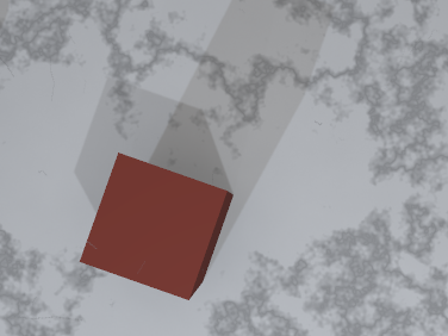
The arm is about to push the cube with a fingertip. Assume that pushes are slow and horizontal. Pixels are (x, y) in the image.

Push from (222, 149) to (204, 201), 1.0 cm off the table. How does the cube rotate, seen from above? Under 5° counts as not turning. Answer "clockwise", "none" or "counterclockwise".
clockwise
